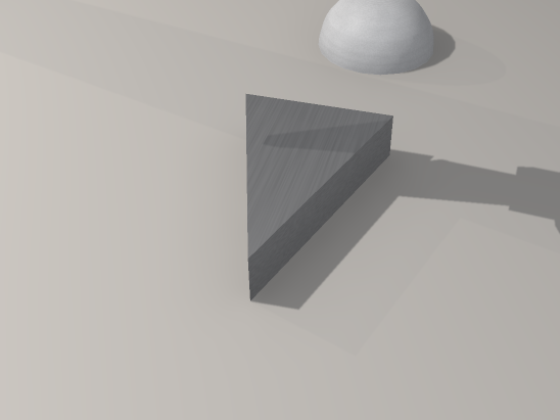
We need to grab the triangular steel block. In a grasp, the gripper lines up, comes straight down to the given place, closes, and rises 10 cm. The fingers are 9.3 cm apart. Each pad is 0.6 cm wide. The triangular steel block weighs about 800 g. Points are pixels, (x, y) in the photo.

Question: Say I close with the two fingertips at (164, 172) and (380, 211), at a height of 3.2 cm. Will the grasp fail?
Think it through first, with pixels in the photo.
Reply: Way in: clear.
Between the pads: nothing. They close 0.8 cm short of it.
Answer: Yes.
